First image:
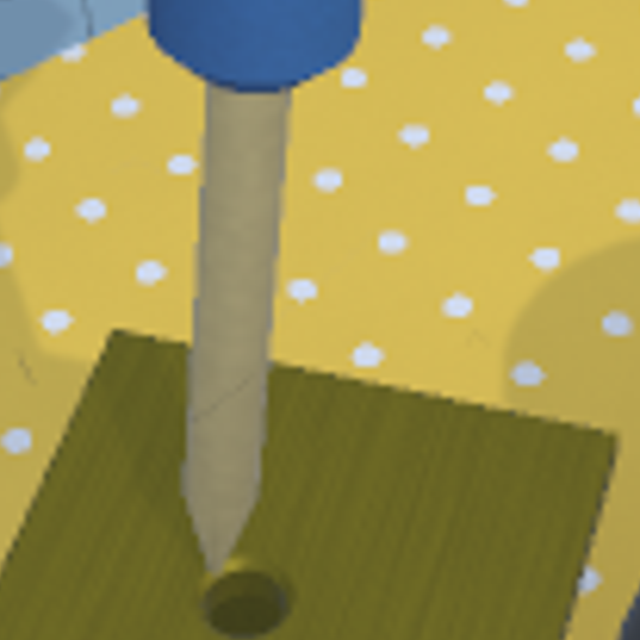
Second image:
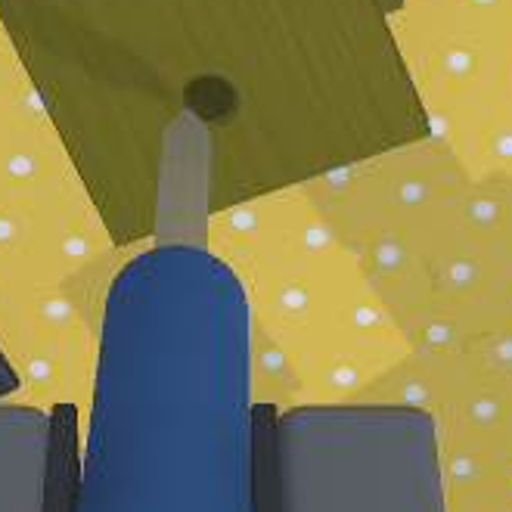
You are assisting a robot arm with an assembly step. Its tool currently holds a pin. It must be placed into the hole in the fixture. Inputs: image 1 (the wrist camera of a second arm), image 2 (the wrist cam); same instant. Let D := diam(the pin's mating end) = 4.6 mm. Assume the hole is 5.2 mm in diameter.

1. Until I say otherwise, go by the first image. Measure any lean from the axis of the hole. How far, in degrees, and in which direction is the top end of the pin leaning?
6° to the right
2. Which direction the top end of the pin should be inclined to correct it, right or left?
It should be inclined to the left.
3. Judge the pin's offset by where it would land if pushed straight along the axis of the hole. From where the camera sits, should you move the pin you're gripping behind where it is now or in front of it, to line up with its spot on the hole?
In front
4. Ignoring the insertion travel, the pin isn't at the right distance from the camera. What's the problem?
It's too far from the camera.
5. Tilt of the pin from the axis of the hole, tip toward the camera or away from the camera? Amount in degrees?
7 degrees toward
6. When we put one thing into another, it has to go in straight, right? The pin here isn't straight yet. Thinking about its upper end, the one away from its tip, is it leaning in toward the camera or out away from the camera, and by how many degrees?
Out away from the camera, 7 degrees.
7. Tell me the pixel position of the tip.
(215, 570)
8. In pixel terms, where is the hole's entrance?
(243, 597)
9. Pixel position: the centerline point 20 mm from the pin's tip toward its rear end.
(232, 326)
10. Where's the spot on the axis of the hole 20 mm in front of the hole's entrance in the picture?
(227, 390)
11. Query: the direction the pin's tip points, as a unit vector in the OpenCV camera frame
[-0.05, 0.75, 0.66]
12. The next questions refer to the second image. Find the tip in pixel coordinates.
(188, 111)
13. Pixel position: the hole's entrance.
(208, 101)
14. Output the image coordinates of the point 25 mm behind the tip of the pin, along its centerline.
(181, 222)
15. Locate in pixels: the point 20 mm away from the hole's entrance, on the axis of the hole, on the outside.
(208, 219)
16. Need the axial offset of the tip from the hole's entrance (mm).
1.4
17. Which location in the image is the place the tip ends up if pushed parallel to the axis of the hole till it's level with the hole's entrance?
(188, 104)
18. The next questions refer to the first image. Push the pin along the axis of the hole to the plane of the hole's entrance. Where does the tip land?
(216, 583)
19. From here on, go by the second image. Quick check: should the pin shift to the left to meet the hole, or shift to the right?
It should shift to the right.
